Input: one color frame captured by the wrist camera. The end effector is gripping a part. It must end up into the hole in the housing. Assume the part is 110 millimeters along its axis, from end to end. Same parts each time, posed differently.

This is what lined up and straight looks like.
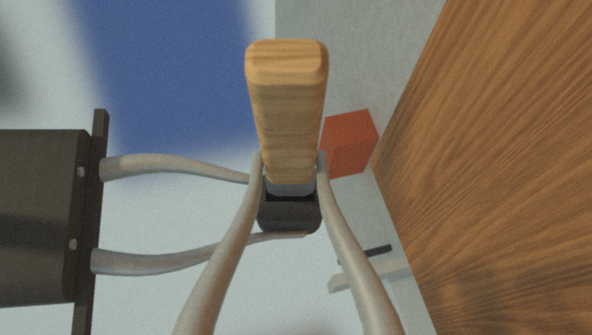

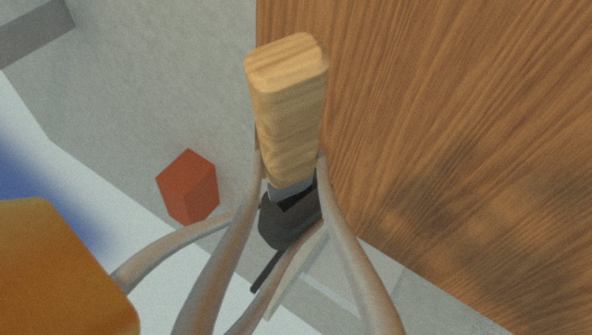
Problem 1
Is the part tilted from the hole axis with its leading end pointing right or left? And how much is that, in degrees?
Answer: 5° right
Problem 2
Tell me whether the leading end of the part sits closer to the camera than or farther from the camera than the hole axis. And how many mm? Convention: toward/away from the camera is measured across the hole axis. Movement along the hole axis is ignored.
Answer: 3 mm closer
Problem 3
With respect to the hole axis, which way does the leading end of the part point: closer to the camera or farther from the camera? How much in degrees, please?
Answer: 9° farther
